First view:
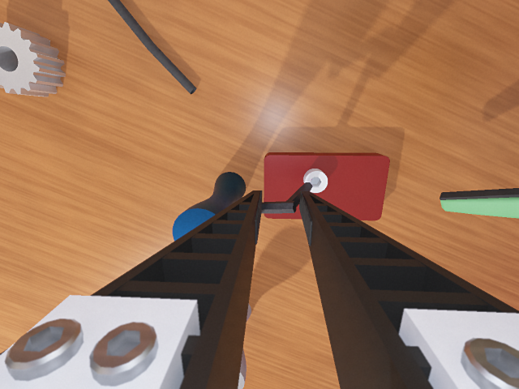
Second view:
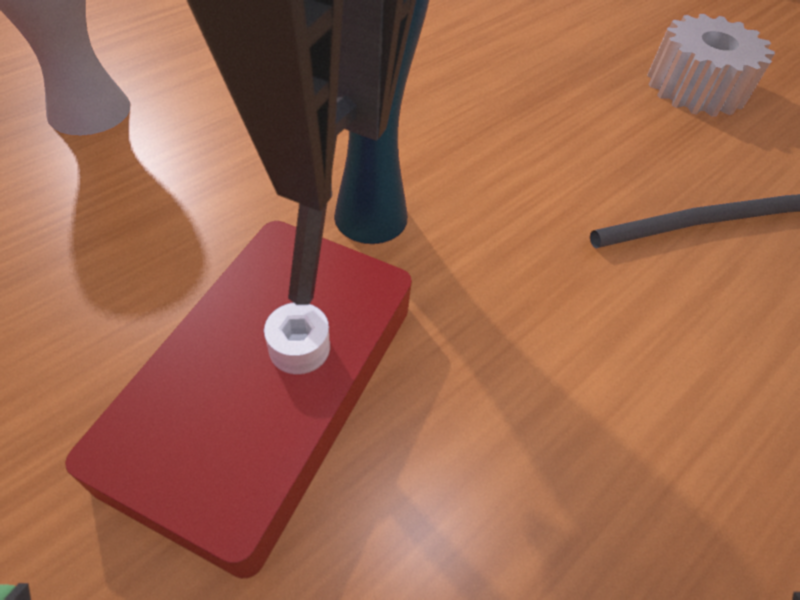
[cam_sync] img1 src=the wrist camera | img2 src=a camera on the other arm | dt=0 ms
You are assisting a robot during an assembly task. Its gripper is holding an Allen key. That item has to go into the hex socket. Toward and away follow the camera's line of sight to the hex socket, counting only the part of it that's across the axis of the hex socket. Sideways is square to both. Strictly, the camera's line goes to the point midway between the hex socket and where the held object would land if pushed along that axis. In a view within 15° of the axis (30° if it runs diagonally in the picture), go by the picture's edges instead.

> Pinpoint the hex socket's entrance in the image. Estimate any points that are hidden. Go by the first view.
(316, 182)
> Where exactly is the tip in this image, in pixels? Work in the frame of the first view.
(308, 186)
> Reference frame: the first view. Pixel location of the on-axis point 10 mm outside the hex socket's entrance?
(319, 187)
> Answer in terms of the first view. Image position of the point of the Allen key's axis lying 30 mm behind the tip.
(292, 203)
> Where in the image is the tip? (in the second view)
(300, 299)
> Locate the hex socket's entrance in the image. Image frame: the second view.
(296, 328)
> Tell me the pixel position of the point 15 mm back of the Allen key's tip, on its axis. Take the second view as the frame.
(309, 233)
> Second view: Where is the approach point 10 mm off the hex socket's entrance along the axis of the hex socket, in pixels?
(292, 297)
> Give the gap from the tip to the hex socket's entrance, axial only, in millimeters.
2.8 mm
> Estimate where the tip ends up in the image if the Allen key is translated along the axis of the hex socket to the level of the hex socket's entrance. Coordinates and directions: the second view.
(301, 308)
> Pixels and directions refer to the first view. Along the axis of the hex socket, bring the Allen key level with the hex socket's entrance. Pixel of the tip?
(307, 184)
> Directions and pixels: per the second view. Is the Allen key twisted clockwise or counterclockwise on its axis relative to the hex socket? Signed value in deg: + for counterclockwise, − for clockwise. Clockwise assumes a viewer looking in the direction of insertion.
10
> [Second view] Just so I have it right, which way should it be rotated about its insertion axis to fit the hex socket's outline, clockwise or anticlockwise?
Clockwise
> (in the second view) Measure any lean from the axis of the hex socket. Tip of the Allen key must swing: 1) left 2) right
2
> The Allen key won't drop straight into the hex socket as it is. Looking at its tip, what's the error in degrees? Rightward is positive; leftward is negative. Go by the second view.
-12°
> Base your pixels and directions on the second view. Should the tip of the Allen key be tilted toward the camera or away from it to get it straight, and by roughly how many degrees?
Away from the camera, 17°
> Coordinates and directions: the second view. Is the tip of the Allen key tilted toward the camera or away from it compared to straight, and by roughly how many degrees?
Toward the camera, 17°
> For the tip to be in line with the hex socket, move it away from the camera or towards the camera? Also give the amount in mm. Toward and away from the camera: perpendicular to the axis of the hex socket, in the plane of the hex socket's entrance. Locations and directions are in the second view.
towards, 4.7 mm
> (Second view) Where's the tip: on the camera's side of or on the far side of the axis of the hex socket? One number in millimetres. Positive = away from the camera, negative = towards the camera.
4.7
